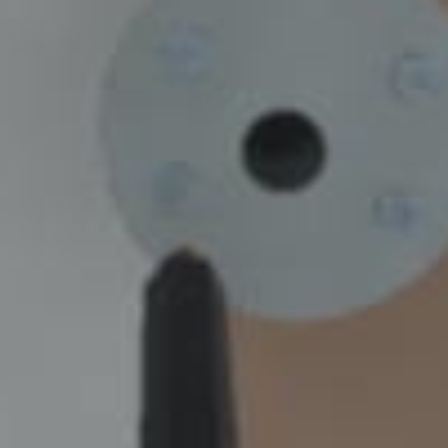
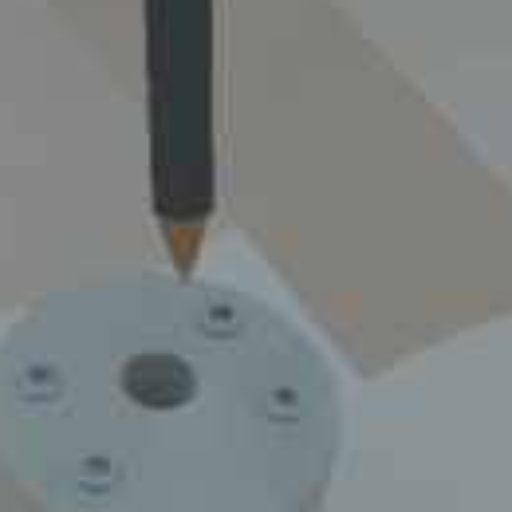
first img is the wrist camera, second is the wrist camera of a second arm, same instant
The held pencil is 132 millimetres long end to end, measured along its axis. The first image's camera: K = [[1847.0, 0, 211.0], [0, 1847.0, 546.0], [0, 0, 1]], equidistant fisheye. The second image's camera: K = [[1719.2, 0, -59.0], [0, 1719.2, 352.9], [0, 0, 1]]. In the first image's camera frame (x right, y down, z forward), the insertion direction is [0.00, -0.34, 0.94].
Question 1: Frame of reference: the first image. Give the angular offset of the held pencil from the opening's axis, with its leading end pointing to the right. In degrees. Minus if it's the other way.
-1
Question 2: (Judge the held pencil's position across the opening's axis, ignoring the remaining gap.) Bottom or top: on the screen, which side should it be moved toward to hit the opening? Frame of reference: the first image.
top
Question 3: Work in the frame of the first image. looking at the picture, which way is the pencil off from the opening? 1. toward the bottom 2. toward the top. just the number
1
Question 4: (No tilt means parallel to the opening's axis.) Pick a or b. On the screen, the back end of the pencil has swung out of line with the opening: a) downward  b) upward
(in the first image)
a
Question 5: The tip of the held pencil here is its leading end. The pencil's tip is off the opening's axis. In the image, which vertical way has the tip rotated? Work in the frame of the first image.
Up
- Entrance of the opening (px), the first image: [284, 151]
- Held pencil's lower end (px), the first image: [183, 246]
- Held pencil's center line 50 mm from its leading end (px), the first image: [188, 420]
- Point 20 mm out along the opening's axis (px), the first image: [290, 175]
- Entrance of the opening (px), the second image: [158, 380]
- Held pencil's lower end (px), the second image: [184, 286]
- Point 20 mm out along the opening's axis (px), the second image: [172, 276]
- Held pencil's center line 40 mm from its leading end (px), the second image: [179, 37]
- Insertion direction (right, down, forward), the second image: [0.00, 0.67, 0.74]
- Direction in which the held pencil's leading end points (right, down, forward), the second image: [0.11, 0.76, 0.64]
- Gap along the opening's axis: 1 mm
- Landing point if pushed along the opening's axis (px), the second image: [183, 293]
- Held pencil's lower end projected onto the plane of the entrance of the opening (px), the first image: [183, 244]
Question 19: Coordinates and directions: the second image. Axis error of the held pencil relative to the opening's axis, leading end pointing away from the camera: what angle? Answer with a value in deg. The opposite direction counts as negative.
-6
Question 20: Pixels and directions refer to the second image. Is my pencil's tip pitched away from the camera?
No.
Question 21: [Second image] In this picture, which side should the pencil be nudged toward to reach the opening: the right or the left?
It should be nudged toward the left.
